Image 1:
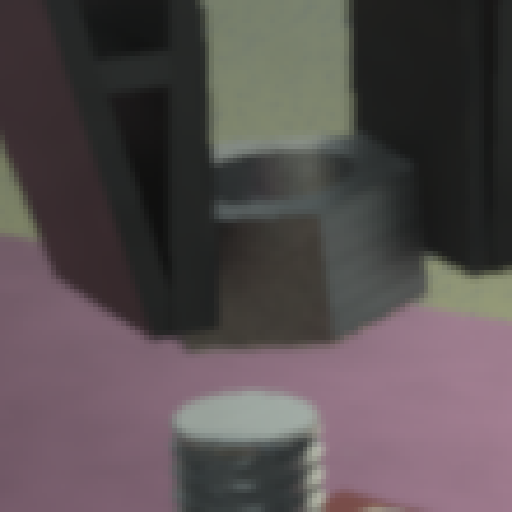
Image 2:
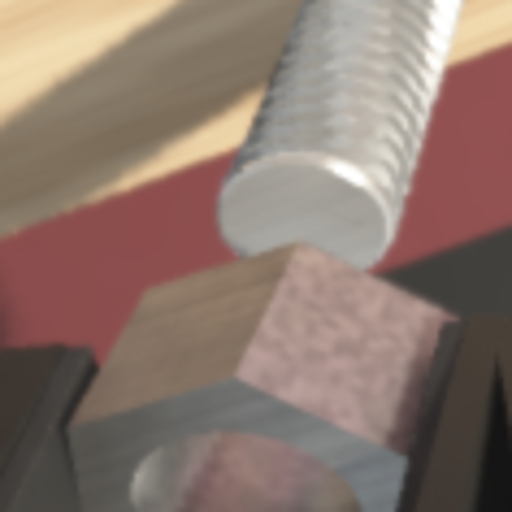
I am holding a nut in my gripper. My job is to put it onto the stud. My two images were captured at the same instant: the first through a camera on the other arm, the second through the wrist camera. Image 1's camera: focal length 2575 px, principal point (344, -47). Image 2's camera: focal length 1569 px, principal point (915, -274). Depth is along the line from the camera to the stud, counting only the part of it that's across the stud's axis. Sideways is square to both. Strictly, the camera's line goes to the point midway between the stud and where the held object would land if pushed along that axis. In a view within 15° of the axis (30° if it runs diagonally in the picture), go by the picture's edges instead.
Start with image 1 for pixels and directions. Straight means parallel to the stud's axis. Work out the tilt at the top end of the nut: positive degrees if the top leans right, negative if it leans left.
-4.6°

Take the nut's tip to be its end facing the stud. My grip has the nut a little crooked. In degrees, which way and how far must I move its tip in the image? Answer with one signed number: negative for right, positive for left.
4.6°

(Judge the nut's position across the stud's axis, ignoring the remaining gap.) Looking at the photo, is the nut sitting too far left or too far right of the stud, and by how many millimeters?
Too far right, 2.9 mm

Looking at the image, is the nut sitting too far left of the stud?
No

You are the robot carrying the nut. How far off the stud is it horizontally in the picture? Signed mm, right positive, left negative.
+2.9 mm

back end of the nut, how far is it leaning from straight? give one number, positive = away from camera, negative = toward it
-2.0°

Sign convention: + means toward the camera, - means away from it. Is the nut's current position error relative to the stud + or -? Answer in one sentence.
The error is +.
